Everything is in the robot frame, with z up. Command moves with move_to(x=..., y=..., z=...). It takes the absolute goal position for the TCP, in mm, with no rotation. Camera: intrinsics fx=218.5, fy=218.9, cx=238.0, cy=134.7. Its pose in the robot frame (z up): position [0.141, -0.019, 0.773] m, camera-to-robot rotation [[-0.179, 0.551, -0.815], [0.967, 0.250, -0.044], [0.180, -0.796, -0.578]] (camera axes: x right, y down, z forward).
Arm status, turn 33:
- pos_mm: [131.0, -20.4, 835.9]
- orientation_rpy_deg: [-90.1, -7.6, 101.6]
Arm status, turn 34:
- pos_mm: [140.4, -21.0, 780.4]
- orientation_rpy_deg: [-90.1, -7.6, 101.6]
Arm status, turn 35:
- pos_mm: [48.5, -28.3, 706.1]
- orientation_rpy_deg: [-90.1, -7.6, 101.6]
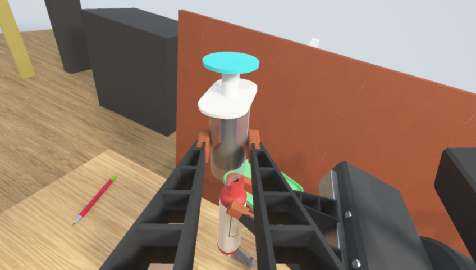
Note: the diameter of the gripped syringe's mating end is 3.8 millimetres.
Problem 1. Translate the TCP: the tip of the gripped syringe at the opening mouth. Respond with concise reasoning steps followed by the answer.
Now at [48.5, -28.3, 706.1]
Move by [-6.3, 3.7, -0.7]
x: 48.5 - 6.3 = 42.2
y: -28.3 + 3.7 = -24.6
z: 706.1 - 0.7 = 705.4
Answer: move_to(x=42.2, y=-24.6, z=705.4)
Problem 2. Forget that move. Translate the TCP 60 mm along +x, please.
move_to(x=108.5, y=-28.3, z=706.1)
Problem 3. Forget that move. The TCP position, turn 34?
[140.4, -21.0, 780.4]
